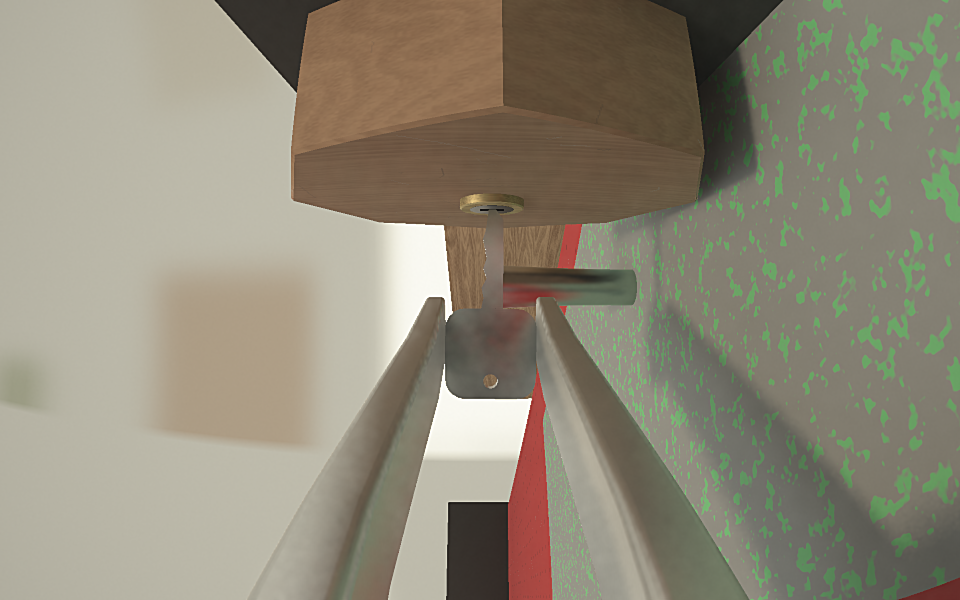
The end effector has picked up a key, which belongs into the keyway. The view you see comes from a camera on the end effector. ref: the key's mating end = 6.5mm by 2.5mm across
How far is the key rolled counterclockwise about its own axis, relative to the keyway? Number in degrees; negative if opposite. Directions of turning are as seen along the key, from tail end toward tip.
0
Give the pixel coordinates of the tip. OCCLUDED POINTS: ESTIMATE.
(492, 210)
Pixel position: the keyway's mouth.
(491, 209)
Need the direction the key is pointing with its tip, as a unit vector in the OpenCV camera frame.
[0.01, -1.00, 0.00]
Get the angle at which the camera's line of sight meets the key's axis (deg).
79
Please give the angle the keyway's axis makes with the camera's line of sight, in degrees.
79
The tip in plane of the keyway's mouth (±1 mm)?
Yes
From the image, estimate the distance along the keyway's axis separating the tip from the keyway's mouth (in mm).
0.2
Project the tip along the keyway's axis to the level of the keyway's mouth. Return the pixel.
(492, 209)
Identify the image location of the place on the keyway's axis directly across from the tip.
(491, 210)
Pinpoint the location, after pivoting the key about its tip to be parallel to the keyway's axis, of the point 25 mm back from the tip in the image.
(492, 297)
